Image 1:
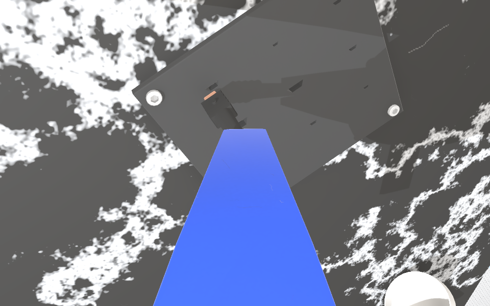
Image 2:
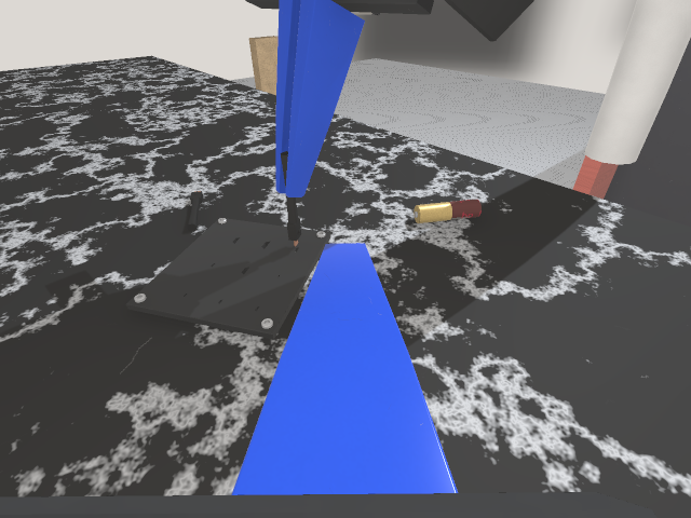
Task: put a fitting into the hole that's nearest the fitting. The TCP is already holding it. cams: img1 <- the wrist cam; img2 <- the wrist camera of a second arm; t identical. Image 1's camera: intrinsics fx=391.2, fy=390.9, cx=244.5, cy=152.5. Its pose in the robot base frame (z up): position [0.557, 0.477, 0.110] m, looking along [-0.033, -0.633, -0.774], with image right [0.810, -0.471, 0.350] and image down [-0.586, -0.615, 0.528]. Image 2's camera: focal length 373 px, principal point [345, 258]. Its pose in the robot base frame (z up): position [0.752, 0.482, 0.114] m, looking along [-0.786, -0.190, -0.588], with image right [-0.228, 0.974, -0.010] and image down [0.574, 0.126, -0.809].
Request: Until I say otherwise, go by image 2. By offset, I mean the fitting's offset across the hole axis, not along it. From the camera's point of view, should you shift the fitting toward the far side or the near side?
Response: The near side

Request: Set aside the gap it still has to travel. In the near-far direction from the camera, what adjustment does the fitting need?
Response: Move it nearer the camera.

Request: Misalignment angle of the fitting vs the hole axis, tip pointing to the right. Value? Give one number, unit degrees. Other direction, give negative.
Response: 0

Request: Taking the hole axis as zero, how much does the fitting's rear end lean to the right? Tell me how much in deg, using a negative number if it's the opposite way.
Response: 0
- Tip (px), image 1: [209, 95]
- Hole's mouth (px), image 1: [213, 86]
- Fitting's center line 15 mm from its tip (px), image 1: [221, 112]
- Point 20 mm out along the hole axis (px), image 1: [229, 109]
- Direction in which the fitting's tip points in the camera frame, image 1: [-0.35, -0.53, 0.77]
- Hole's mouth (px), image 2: [296, 249]
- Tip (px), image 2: [295, 244]
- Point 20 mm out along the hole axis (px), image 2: [293, 223]
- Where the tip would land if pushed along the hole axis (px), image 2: [296, 246]
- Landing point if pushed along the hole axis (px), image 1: [208, 93]
